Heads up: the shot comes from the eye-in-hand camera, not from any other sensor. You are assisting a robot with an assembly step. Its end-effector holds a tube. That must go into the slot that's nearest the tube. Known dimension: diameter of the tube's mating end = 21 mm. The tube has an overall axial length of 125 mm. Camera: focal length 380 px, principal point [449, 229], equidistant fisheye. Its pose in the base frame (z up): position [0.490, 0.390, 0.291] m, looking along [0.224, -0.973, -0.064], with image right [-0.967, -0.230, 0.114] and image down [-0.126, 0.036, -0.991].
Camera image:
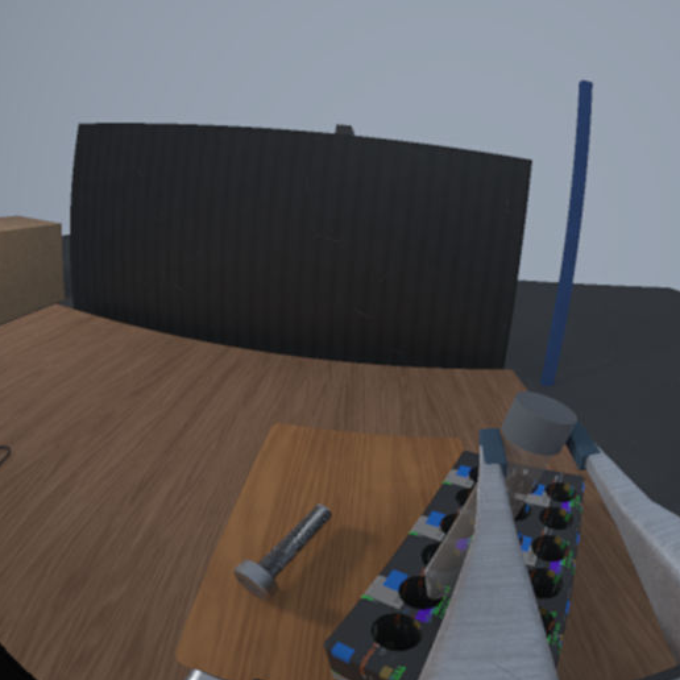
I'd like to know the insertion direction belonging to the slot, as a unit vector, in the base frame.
[0.00, 0.00, -1.00]
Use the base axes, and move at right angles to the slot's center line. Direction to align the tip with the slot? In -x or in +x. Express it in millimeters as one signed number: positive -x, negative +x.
-6.7
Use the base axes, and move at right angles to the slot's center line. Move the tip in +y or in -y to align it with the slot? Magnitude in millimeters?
4.7 mm -y
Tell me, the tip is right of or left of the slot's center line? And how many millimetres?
5.9 mm right
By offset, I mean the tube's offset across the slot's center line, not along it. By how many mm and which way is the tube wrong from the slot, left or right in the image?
5.9 mm right
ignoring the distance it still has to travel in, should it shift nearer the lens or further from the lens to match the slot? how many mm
further from the lens, 5.6 mm
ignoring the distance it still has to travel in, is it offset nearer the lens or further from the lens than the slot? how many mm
nearer the lens, 5.6 mm
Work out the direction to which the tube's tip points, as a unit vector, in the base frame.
[0.23, 0.12, -0.97]
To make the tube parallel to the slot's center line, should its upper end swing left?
yes
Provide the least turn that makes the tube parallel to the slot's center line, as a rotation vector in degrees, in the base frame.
[-7, 13, 0]
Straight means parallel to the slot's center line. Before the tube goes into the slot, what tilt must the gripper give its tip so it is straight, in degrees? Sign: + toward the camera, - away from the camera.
-5°
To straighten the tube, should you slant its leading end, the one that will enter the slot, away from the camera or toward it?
away
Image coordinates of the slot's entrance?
[421, 592]
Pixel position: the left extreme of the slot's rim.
[398, 588]
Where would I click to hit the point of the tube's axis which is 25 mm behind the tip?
[450, 570]
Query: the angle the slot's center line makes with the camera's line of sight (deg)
32
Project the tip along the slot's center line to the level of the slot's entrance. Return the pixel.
[431, 601]
